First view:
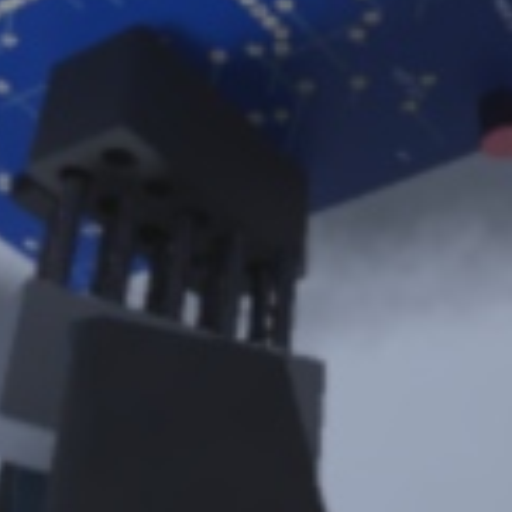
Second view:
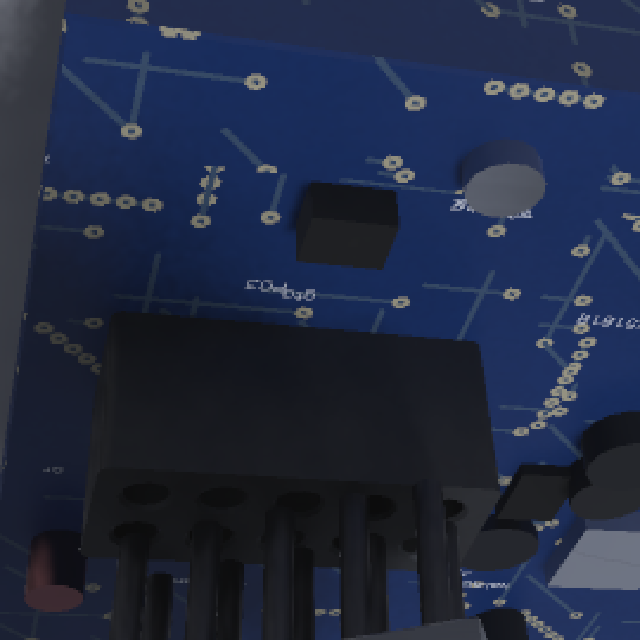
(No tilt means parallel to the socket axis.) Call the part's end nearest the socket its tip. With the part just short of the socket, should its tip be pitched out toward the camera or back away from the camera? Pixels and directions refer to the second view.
Out toward the camera
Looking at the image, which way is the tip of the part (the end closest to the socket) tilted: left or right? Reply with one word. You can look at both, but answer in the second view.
right
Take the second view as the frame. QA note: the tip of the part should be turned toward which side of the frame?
Left
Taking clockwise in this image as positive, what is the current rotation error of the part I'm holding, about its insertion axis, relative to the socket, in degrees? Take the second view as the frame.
-28°
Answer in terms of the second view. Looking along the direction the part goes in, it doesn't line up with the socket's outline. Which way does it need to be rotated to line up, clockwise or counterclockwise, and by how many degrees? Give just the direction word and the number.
clockwise 28
